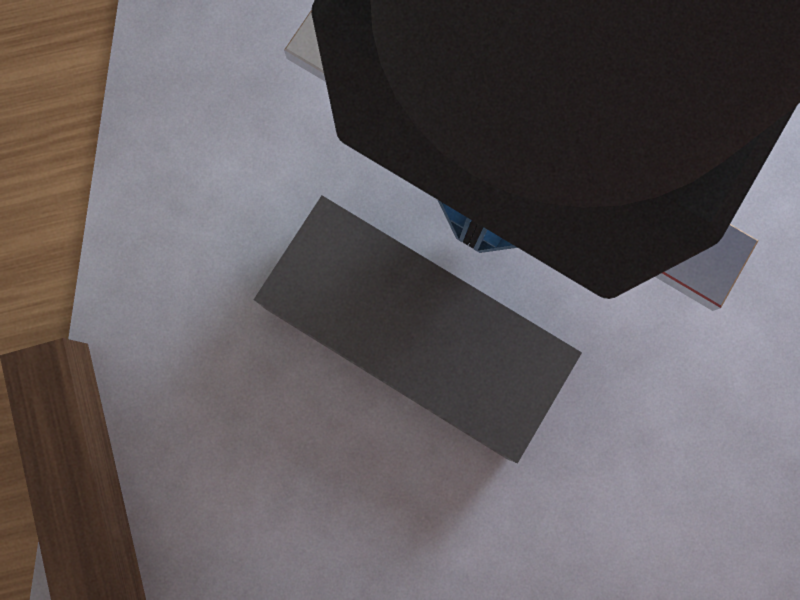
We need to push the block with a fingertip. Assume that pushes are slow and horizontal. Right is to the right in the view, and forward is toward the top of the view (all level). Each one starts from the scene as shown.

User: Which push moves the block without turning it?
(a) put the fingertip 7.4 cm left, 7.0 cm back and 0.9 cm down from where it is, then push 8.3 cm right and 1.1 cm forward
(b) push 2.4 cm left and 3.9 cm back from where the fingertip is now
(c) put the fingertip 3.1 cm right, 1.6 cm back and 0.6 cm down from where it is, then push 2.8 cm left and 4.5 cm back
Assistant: (b)

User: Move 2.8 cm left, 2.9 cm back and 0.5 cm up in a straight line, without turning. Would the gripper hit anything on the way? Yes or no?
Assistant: Yes

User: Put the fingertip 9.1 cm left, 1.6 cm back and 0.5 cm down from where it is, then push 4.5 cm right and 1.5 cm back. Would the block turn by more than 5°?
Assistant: No.
